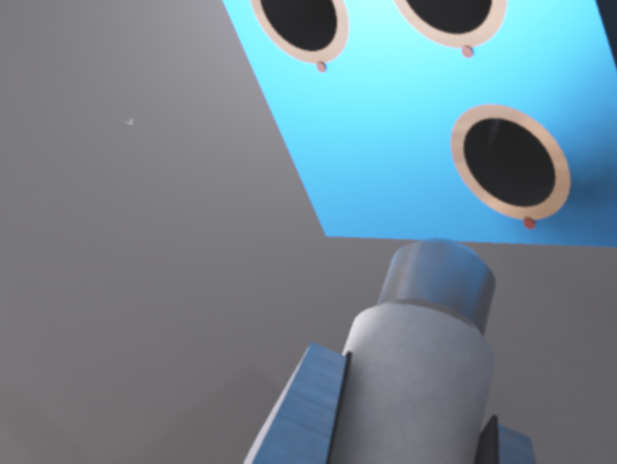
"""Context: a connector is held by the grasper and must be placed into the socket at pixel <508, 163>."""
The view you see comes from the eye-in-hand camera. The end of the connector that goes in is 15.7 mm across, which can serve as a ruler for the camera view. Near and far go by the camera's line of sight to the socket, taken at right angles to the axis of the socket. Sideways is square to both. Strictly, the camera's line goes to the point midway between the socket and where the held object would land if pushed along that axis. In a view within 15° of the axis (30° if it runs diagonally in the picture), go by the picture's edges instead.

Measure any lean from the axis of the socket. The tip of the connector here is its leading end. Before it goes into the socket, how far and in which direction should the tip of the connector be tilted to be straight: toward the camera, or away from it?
3° away from the camera

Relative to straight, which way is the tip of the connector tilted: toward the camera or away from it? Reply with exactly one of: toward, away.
toward

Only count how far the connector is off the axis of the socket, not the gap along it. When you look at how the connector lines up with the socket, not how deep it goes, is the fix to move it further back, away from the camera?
No

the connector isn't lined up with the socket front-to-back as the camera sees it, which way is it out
back, away from the camera

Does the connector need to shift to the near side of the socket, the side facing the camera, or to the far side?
near

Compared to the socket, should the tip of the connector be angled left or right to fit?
Right.

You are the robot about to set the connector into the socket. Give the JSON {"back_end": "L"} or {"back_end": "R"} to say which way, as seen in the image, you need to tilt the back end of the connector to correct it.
{"back_end": "L"}

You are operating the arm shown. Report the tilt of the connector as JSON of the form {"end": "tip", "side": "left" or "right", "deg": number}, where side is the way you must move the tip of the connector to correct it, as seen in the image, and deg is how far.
{"end": "tip", "side": "right", "deg": 21}
